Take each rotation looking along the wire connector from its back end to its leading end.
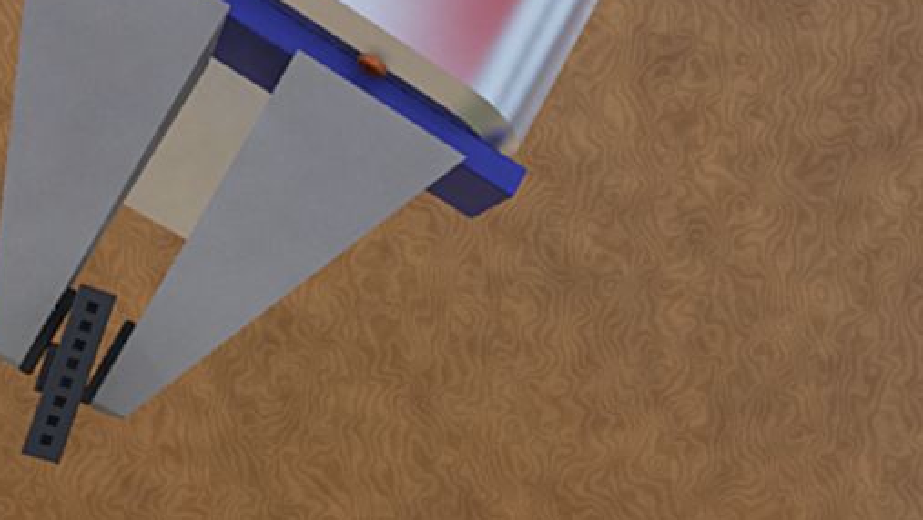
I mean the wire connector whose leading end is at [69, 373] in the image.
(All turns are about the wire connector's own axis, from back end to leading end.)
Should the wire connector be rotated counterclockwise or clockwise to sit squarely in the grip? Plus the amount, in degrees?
counterclockwise, 11°
